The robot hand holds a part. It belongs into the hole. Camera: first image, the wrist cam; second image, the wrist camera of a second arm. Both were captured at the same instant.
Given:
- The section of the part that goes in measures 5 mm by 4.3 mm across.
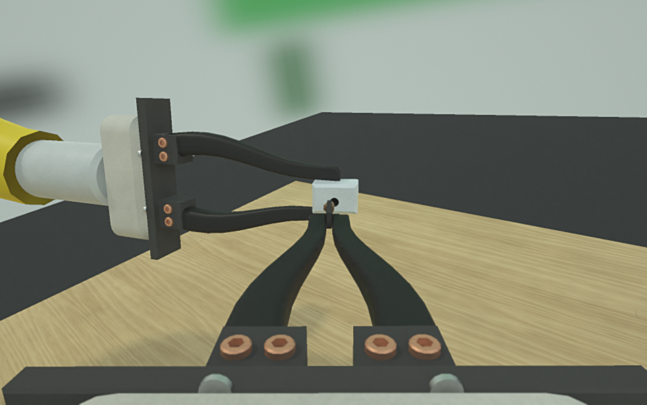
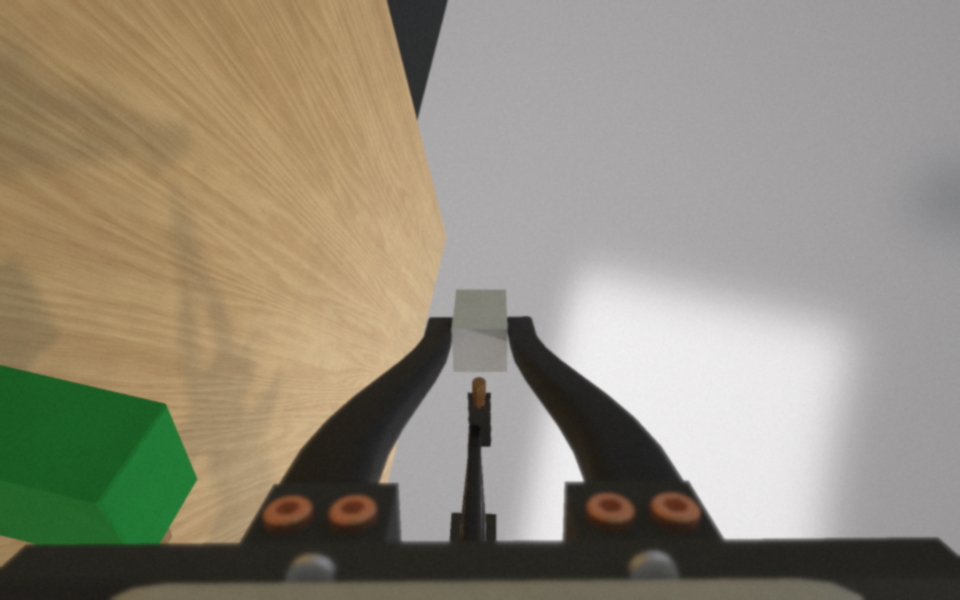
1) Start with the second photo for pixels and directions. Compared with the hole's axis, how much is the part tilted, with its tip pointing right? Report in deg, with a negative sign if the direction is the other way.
0

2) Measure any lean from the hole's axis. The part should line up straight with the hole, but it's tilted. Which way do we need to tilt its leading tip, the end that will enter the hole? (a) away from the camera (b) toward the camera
a

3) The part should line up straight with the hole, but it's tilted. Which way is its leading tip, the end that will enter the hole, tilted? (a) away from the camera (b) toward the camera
b

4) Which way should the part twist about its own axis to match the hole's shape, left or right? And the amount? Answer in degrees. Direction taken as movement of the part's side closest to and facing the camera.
0°

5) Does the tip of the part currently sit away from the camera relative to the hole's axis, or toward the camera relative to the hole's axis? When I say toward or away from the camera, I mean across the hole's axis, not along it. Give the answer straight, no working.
Toward

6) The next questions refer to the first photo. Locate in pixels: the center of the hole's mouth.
(334, 202)

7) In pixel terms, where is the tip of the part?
(329, 205)

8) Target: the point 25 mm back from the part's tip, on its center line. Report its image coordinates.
(329, 218)

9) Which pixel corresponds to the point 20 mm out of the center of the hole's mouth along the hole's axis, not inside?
(331, 212)

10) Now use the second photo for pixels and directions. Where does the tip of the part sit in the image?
(478, 381)

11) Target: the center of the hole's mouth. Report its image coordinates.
(476, 354)

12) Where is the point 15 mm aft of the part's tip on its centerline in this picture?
(479, 416)

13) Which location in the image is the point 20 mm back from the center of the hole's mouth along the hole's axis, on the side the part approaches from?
(477, 405)

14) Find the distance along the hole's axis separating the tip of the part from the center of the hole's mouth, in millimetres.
9 mm

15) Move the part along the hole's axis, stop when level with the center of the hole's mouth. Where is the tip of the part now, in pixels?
(478, 356)

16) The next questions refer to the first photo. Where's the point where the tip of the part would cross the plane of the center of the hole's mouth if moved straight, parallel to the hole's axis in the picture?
(331, 200)

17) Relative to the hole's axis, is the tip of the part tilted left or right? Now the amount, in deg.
Left, 4°

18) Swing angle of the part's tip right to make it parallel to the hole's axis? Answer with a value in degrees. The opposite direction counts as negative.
4

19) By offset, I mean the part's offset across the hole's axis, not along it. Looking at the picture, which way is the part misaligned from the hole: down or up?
Up

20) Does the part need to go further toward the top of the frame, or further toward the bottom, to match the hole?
Further toward the bottom
